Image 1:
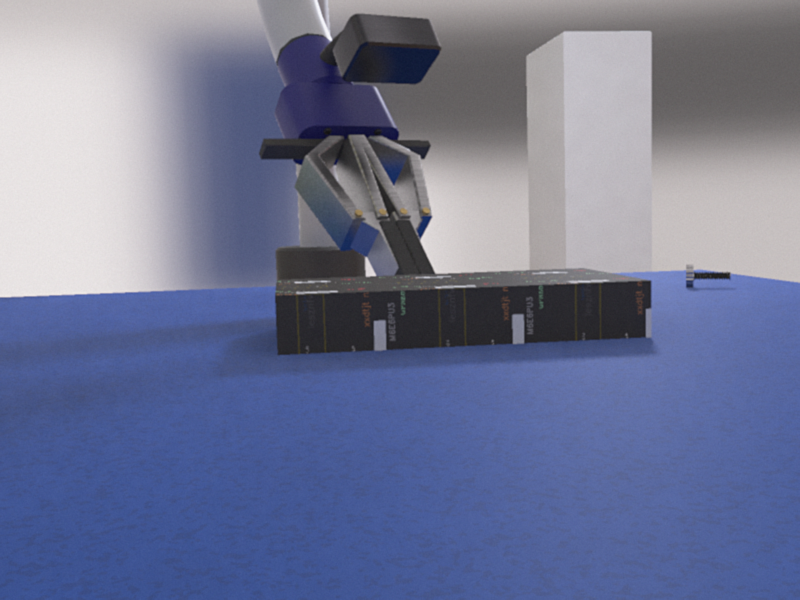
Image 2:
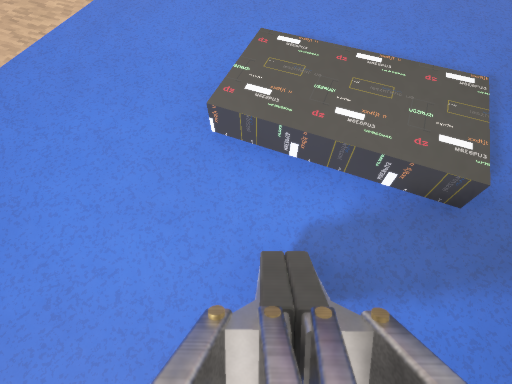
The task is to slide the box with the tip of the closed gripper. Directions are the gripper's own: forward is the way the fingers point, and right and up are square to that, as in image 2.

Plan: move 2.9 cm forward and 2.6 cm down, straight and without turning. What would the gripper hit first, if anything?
The table

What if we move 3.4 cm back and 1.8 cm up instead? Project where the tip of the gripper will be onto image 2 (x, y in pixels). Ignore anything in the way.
(293, 282)

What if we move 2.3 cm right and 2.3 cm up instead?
(339, 229)

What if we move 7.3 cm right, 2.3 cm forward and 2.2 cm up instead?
(429, 217)
